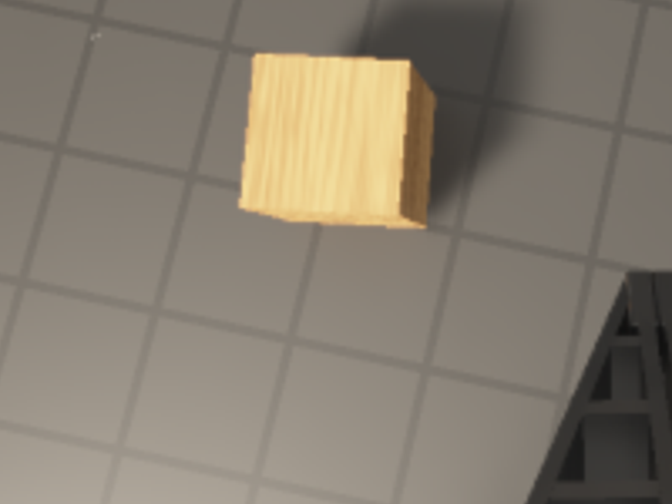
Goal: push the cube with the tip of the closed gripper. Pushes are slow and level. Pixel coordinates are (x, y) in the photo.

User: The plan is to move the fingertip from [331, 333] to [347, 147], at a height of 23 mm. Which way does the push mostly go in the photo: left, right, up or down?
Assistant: up

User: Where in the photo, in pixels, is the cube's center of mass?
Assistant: [346, 146]

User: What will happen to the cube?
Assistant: It slides along with almost no turn.
